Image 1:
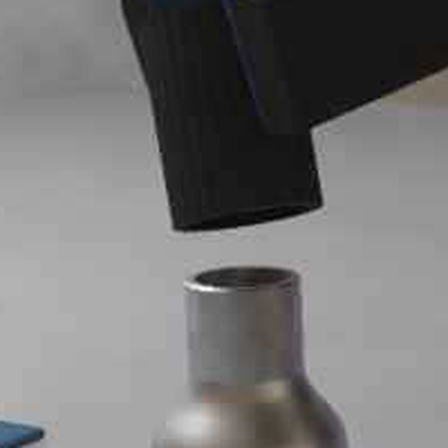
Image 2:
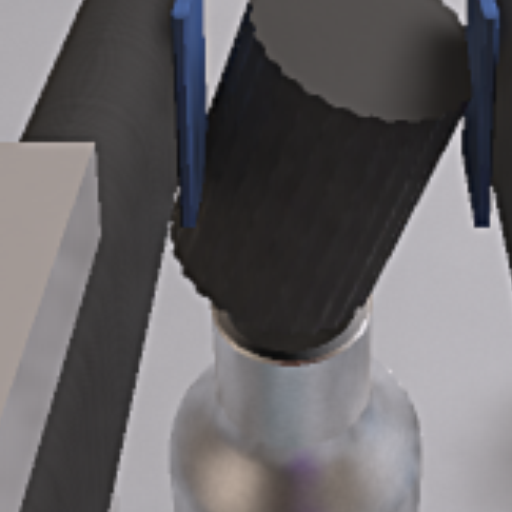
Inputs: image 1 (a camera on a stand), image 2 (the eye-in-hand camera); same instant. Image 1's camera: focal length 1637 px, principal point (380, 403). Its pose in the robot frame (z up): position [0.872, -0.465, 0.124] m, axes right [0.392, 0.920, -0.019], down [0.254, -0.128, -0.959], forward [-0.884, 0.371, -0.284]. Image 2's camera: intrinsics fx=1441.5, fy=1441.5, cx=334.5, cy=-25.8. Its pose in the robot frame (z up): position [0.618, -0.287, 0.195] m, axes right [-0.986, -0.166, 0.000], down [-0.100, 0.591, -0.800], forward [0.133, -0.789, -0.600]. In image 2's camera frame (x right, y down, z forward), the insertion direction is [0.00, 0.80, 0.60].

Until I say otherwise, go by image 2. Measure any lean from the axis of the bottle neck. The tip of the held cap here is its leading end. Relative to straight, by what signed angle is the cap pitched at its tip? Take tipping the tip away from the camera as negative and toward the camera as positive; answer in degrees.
-2°
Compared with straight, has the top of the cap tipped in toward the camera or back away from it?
It has tipped 2 degrees in toward the camera.
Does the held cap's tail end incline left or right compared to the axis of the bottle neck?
right
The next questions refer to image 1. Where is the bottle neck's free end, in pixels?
(242, 276)
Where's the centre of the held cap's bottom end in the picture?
(248, 218)
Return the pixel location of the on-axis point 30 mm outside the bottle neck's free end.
(233, 75)
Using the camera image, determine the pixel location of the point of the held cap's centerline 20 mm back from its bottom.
(225, 85)
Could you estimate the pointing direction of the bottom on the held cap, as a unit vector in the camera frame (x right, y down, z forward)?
[0.17, 0.99, 0.01]
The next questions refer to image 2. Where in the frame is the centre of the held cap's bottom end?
(274, 244)
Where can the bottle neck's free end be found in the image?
(291, 297)
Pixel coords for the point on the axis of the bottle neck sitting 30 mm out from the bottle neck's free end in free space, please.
(286, 91)
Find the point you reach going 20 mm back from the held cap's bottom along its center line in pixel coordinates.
(332, 111)
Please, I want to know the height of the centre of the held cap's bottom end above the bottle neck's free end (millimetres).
9.1
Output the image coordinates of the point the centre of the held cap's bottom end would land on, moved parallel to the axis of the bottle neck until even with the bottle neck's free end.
(276, 302)
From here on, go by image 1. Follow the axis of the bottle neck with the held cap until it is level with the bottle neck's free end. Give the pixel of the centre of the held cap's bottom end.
(251, 278)
